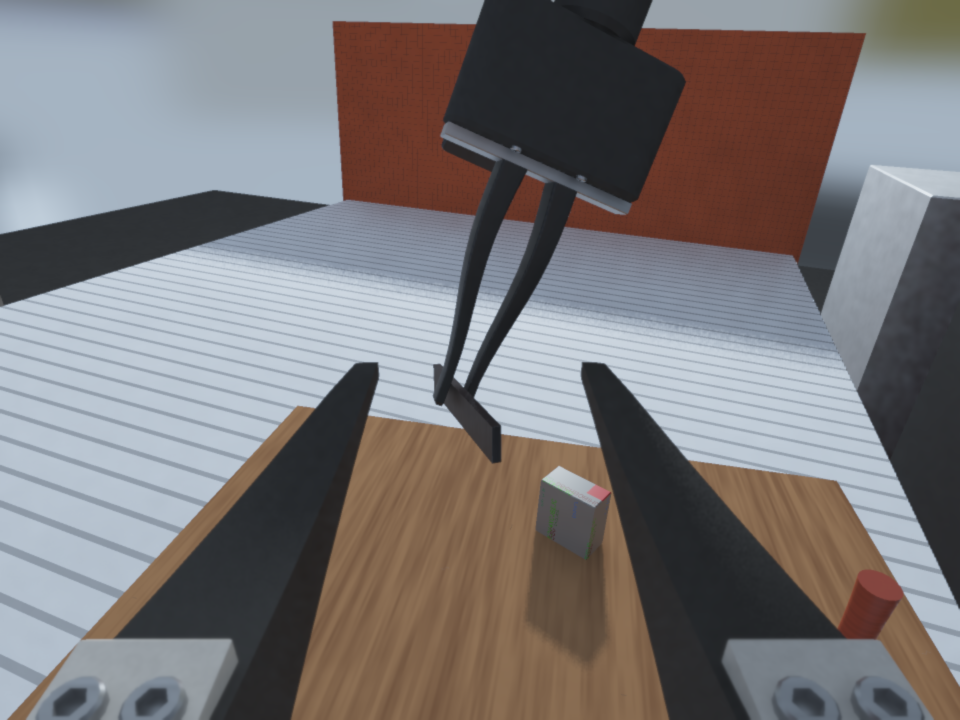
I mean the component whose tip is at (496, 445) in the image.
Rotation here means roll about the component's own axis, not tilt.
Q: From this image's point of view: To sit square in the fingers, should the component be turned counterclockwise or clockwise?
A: Clockwise
